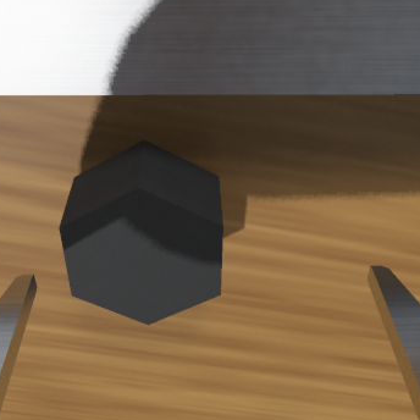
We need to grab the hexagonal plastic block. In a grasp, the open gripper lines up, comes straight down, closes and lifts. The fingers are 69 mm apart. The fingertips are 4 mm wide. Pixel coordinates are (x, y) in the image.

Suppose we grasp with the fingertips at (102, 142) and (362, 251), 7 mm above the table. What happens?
A finger catches its edge, and pushes it aside.
